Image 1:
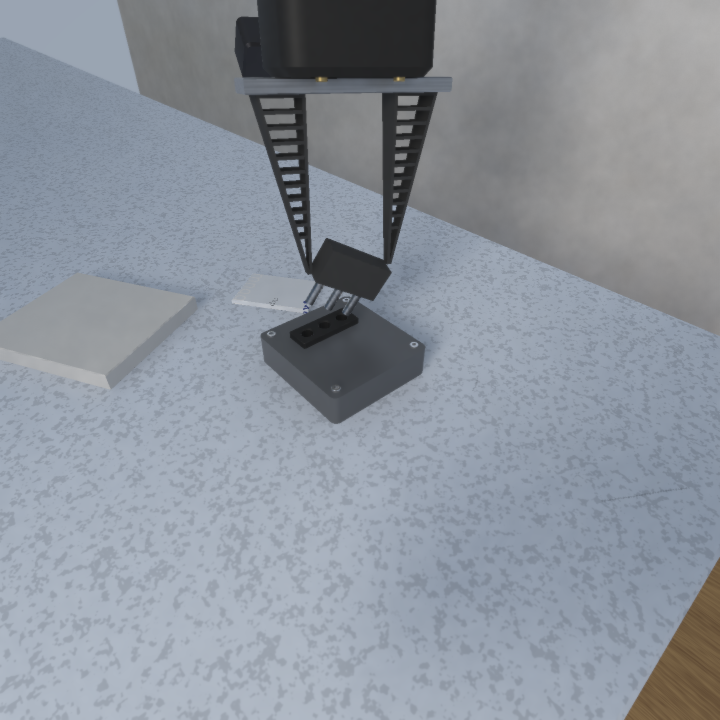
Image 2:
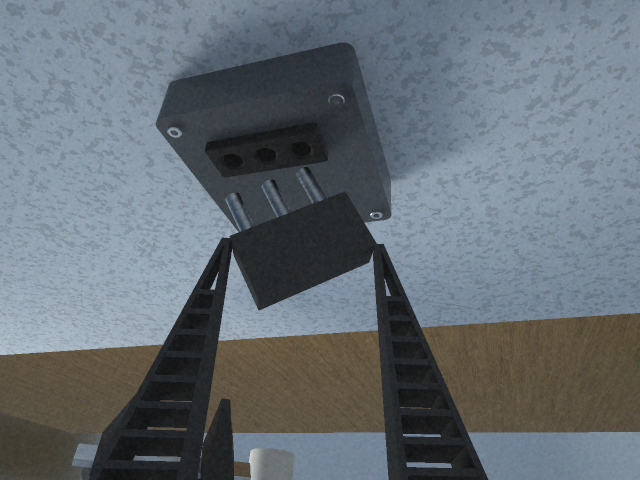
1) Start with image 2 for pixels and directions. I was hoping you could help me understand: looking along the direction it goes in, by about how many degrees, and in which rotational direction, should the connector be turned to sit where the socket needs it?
20° counterclockwise
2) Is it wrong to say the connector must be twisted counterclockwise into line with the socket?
No
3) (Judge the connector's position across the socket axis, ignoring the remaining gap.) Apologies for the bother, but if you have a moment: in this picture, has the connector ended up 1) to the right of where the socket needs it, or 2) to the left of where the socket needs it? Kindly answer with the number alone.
1
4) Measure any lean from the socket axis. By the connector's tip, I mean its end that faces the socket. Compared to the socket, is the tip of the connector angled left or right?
Left.
